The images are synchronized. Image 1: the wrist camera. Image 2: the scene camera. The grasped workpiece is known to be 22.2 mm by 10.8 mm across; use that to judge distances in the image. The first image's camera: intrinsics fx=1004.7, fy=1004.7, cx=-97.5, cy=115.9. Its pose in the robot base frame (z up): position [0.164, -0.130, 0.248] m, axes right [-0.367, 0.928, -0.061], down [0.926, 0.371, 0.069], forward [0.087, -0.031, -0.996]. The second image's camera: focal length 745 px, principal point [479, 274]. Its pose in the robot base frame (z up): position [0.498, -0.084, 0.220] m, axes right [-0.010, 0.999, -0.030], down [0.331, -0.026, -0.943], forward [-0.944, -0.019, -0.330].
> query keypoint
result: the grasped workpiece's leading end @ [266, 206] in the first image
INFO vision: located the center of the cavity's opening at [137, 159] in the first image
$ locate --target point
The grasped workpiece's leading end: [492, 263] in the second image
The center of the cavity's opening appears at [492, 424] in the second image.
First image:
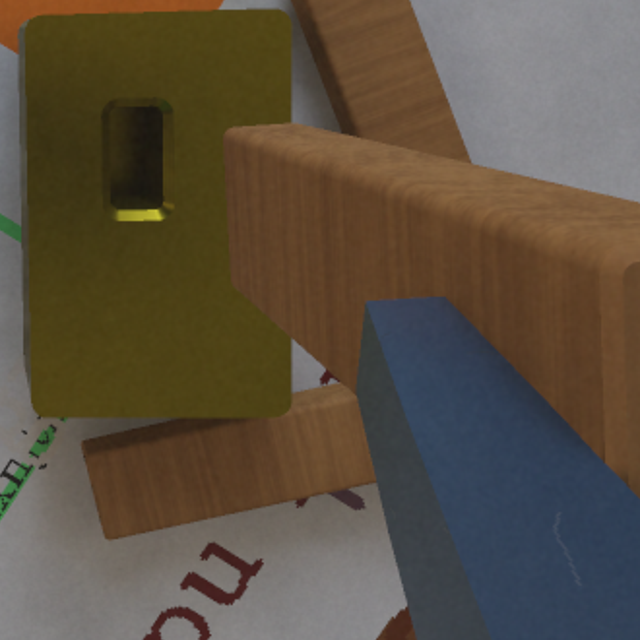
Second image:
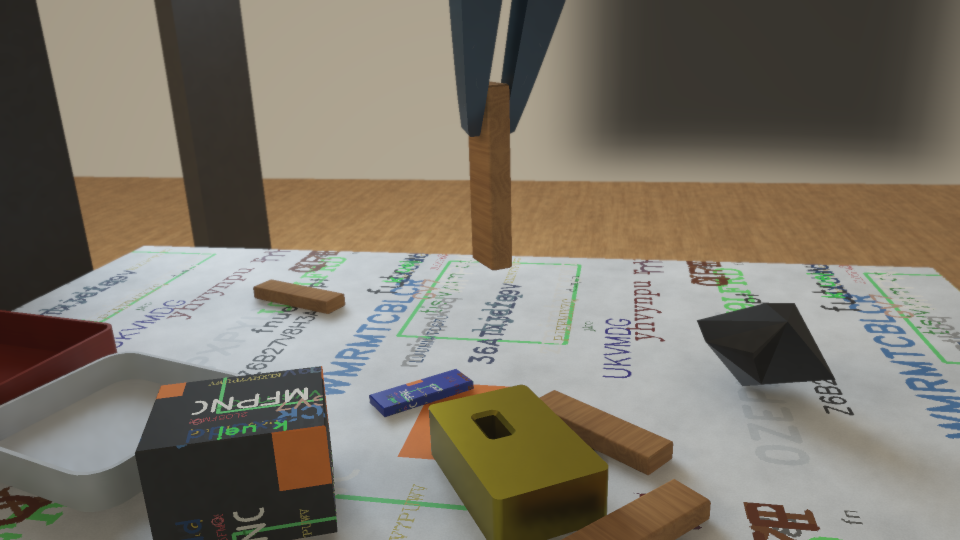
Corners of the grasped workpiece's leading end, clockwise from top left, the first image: [227, 132], [298, 127], [305, 279], [235, 284]
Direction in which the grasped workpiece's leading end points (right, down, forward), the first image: [0.06, -0.07, 1.00]
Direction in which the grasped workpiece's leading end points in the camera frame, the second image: [0.03, 0.94, 0.33]
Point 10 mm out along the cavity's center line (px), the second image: [492, 406]
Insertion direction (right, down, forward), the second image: [0.03, 0.94, 0.33]
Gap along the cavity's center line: 83.0 mm
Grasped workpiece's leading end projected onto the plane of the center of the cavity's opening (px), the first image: [152, 145]
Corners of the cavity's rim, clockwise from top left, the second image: [473, 415], [494, 411], [513, 432], [491, 437]
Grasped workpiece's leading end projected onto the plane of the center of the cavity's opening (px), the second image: [496, 419]
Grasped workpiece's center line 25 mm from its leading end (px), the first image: [334, 242]
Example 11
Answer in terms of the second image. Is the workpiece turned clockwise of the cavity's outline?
No.
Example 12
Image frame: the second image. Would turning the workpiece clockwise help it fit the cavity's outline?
Yes.
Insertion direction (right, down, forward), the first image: [0.06, -0.07, 1.00]
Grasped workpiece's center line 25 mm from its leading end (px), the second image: [490, 210]
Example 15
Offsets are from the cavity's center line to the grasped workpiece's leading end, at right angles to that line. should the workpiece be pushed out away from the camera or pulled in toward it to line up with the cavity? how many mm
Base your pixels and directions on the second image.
pulled in toward the camera, 3.9 mm
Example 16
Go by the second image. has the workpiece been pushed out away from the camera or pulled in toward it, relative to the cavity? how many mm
pushed out away from the camera, 3.9 mm
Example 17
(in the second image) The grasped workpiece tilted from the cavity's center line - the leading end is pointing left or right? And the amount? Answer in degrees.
0 degrees
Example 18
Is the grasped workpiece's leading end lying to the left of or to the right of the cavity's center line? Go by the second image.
Right
